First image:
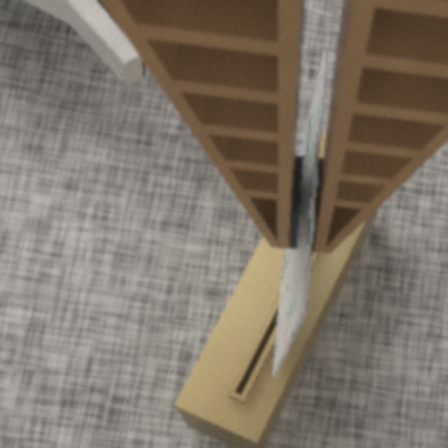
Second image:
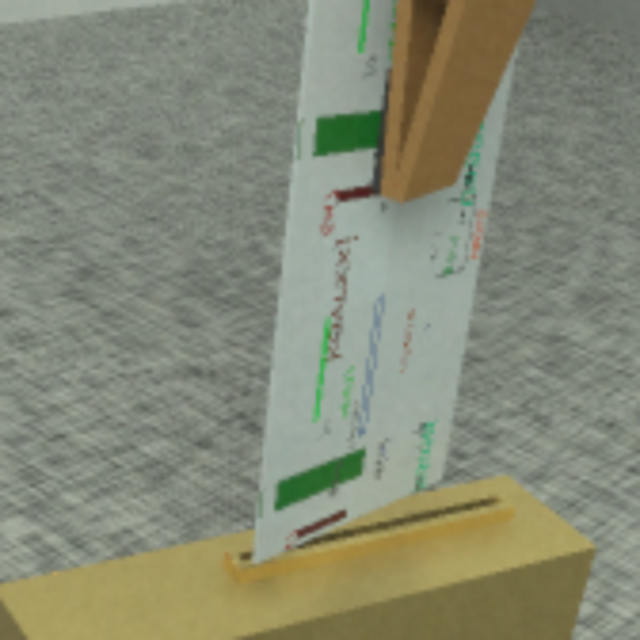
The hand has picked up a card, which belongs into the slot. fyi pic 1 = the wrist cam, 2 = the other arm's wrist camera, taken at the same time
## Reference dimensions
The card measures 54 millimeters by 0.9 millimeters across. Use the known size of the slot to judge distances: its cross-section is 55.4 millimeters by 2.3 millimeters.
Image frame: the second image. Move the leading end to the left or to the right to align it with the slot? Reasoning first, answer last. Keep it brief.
Leading end at [354, 518], slot at [376, 527]
Gap along the axis ≈ 4.1 mm
Pushed straight in, it lands at [351, 538]
Its miss has a component of 23.5 px to the left
Scale that way ≈ 5.67 px/mm
Offset = 23.5 / 5.67 = 4.1 mm
Answer: Right
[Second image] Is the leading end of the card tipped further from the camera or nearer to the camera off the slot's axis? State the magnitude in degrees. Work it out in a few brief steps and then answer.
Leading end at [354, 518]
50 mm back along its center line: [395, 226]
If it were straight, that would be at [396, 238]
The difference has a component of 12.9 px further from the camera
At about 2.28 px/mm, that's 12.9 / 2.28 = 5.7 mm
Its tail end leans asin(5.7 / 50) = 7° that way, so its leading end points nearer to the camera
Answer: 7° nearer
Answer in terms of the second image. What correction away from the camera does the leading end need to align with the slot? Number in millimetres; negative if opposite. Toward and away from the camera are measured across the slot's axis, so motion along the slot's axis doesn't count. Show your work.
The second image: leading end at [354, 518], slot at [376, 527]
The first image: leading end at [281, 292], slot at [277, 316]
Let g be the gap along the axis, d the offset away from the second image's camera, and s the offset to the right in the second image
s ≈ -4.1 mm
In the second image it looks 0.8 mm out along the axis: 0.86 g + 0.52 d + 0.01 s = 0.8
In the first image it looks 7.4 mm out along the axis: 0.32 g - 0.83 d - 0.46 s = 7.4
Solving: g = 4.1 mm, d = -5.1 mm
Answer: 5.1
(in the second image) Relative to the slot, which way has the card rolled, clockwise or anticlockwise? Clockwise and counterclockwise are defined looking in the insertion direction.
Anticlockwise
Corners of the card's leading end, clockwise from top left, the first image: [286, 214], [289, 214], [275, 373], [272, 373]
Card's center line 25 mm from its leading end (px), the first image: [288, 269]
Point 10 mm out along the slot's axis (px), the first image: [277, 305]
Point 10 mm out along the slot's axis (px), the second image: [384, 478]
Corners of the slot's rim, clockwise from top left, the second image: [237, 554], [496, 496], [504, 502], [243, 561]
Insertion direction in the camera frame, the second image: [-0.09, 0.80, 0.60]
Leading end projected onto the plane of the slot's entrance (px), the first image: [281, 297]
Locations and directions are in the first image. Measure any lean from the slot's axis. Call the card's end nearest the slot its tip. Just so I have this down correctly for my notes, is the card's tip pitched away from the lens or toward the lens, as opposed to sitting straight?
Away
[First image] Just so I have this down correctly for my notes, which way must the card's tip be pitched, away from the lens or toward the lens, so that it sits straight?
Toward
